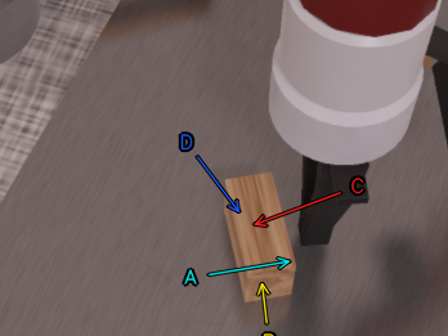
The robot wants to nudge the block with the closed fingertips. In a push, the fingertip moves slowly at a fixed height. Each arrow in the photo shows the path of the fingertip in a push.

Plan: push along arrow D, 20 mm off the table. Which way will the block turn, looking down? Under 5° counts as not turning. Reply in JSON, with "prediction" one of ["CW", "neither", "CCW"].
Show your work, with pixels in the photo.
The push goes from [197, 156] to [238, 211].
In the photo, it goes mostly down.
The center of mass is at [258, 237].
The push's line passes through the center of mass.
Pushing down, through the center of mass, slides it with almost no turn.
Answer: {"prediction": "neither"}
